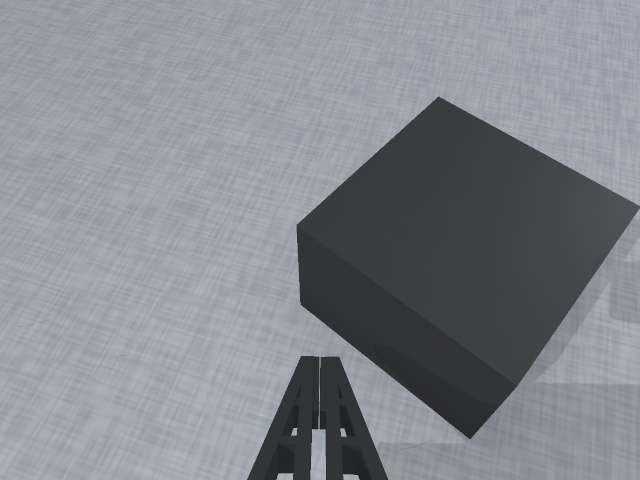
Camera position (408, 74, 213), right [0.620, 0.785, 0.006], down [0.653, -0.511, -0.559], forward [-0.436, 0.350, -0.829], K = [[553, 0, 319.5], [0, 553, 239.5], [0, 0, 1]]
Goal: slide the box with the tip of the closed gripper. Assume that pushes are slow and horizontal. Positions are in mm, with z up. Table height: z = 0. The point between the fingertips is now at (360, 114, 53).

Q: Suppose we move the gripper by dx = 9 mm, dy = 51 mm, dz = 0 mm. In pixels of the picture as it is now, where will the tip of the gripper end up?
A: (460, 293)

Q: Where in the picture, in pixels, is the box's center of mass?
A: (453, 260)

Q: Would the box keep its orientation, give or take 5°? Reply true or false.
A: false
